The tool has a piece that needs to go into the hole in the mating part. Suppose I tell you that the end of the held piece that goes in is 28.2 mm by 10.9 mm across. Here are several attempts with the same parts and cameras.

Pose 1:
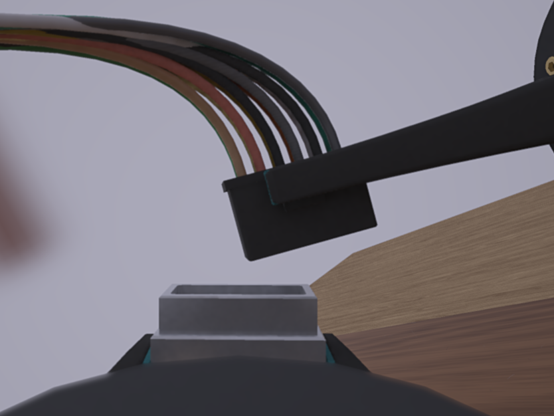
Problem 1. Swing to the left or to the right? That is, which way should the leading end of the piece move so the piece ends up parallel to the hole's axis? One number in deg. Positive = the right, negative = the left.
-15.1

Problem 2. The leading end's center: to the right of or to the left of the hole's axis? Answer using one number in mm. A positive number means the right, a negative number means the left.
15.3
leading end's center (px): [309, 242]
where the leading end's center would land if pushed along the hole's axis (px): [309, 289]

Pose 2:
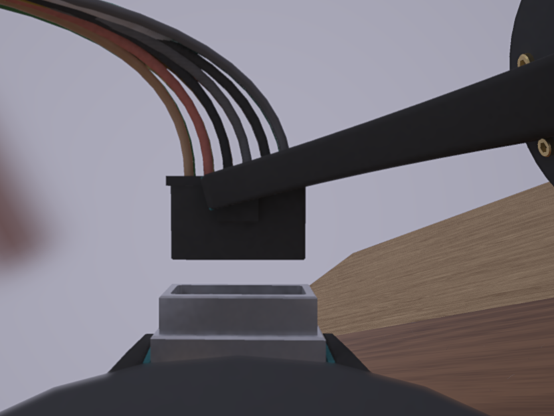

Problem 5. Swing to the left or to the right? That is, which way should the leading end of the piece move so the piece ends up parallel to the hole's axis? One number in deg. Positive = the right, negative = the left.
0.0

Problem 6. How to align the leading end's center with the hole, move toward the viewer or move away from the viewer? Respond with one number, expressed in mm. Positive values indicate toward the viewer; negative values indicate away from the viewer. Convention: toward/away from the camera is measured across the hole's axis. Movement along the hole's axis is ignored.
0.0

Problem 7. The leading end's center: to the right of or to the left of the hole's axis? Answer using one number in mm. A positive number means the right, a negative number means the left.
0.0
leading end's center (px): [238, 257]
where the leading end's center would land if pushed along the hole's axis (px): [238, 289]

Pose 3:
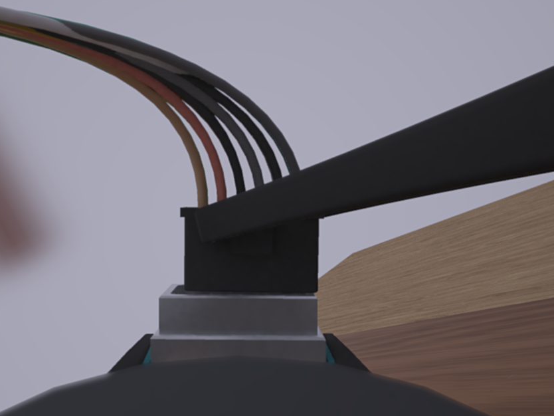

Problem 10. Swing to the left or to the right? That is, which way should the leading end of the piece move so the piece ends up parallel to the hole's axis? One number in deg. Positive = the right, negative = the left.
0.8

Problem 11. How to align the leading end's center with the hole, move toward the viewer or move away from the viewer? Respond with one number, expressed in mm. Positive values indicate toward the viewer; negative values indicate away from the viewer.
0.1

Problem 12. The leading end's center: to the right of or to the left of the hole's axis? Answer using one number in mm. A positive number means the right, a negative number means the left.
2.6
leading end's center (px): [250, 287]
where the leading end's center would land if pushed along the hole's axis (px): [250, 289]

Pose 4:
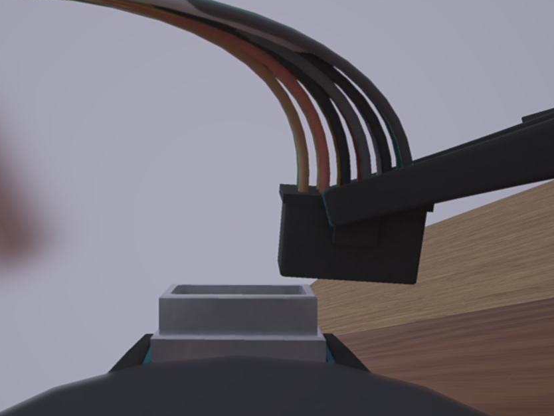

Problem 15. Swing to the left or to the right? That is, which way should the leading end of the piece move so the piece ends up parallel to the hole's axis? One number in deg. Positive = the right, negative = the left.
4.6

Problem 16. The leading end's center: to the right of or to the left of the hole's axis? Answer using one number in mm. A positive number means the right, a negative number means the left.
22.7
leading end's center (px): [343, 272]
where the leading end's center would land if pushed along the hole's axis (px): [343, 290]

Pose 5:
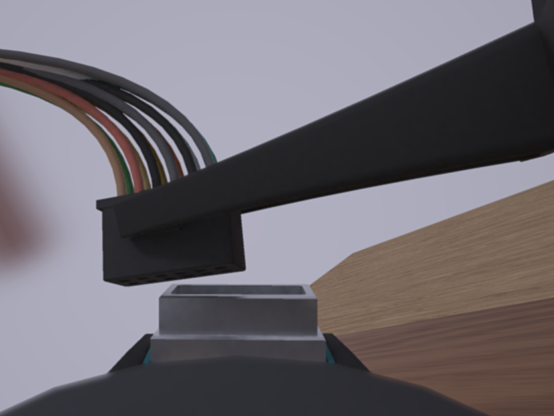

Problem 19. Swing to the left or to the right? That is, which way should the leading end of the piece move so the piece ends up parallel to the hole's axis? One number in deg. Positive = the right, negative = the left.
-3.8

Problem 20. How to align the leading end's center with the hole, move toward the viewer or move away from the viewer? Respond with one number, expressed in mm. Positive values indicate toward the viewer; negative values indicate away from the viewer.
-5.0

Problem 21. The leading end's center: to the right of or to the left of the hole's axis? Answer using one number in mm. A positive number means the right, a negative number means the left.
-13.5
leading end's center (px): [175, 276]
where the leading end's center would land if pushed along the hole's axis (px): [175, 294]

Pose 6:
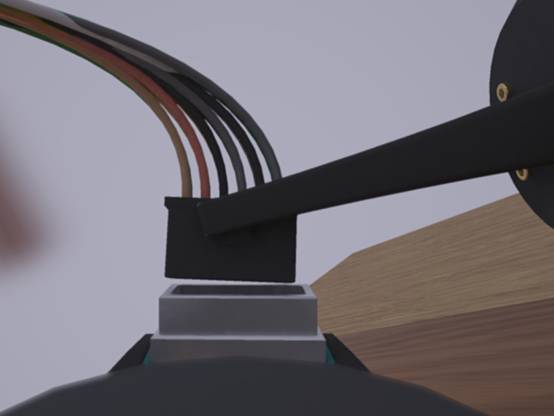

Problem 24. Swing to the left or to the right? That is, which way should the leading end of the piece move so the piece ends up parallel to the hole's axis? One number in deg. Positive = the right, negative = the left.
2.5

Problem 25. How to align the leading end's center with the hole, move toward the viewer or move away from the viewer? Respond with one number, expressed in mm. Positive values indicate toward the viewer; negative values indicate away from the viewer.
2.1

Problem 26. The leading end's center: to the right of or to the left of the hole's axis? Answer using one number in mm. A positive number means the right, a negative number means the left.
-1.9
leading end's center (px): [230, 280]
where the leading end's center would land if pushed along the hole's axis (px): [230, 287]

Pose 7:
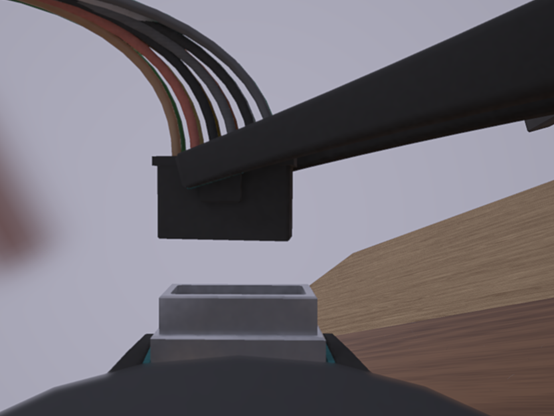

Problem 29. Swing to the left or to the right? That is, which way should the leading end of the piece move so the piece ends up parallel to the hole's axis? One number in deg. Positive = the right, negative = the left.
0.4

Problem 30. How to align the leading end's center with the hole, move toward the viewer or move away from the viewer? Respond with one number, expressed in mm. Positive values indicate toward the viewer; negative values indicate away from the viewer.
0.2

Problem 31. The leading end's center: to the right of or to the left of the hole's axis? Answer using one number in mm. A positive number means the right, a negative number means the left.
-2.7
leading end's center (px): [226, 237]
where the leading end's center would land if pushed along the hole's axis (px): [226, 289]

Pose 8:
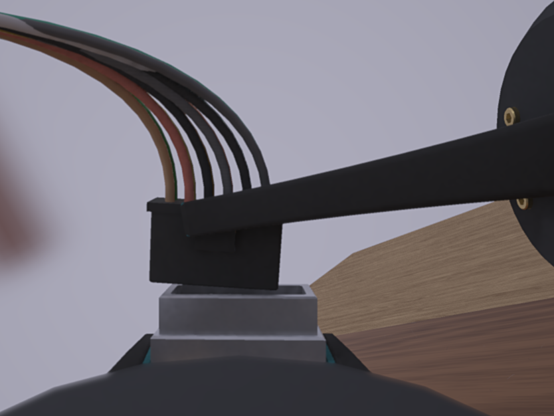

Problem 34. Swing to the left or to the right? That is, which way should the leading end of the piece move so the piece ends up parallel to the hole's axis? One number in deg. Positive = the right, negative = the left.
3.2

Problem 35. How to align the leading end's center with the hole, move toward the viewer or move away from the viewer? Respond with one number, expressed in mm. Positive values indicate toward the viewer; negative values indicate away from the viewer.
3.6

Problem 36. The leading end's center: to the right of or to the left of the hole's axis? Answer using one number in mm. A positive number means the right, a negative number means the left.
-5.3
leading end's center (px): [214, 280]
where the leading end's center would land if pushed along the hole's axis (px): [215, 286]
